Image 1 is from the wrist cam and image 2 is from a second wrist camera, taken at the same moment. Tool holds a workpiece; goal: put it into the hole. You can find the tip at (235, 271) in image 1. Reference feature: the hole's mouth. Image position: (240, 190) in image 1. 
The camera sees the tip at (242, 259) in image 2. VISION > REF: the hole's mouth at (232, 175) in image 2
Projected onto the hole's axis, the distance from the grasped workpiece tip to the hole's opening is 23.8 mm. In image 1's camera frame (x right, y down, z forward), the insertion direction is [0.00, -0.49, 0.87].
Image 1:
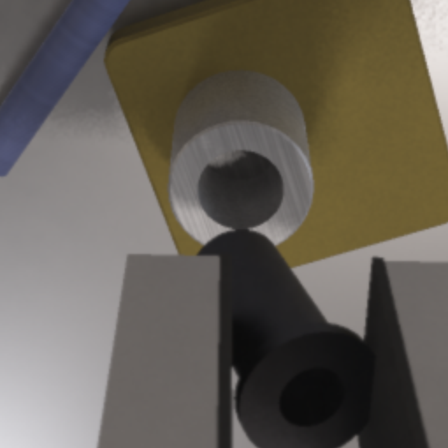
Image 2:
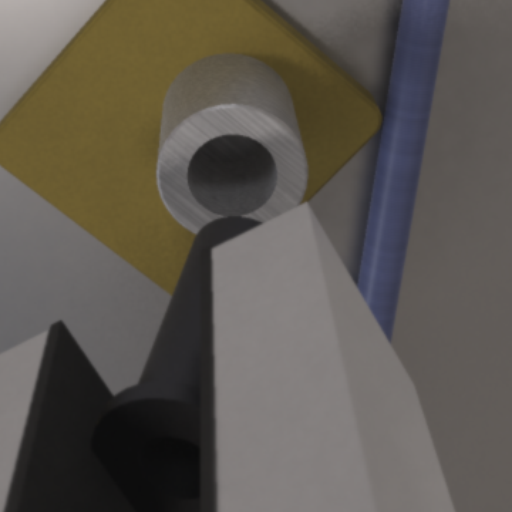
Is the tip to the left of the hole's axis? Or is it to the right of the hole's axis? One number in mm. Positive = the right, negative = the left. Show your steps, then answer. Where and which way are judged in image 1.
Tip at (235, 271), hole at (240, 190)
Gap along the axis ≈ 23.8 mm
Pushed straight in, it lands at (234, 193)
Its miss has a component of 5.9 px to the left
Scale that way ≈ 6.87 px/mm
Offset = 5.9 / 6.87 = 0.9 mm
Final answer: -0.9
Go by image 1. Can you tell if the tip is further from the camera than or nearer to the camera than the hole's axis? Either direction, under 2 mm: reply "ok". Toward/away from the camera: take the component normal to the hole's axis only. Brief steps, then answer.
Image 1: tip at (235, 271), hole at (240, 190)
Image 2: tip at (242, 259), hole at (232, 175)
Let g be the gap along the axis, d the offset away from image 1's camera, and s the offset to the right in image 1
s ≈ -0.9 mm
In image 1 it looks 10.4 mm out along the axis: 0.42 g + 0.91 d + 0.01 s = 10.4
In image 2 it looks 9.6 mm out along the axis: 0.44 g - 0.8 d + 0.42 s = 9.6
Solving: g = 23.6 mm, d = 0.5 mm
Final answer: ok
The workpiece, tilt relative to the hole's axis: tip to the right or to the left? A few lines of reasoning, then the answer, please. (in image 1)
Tip at (235, 271)
20 mm back along its center line: (284, 351)
If it were straight, that would be at (236, 355)
The difference has a component of 47.7 px to the right
At about 8.74 px/mm, that's 47.7 / 8.74 = 5.5 mm
Its rear end leans asin(5.5 / 20) = 16° that way, so its tip points to the left
Final answer: Left
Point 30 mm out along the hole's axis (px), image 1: (242, 291)
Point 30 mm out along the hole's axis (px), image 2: (240, 296)
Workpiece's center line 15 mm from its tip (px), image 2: (214, 351)
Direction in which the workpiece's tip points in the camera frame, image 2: [0.25, -0.40, 0.88]
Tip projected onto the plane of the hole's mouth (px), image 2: (235, 170)
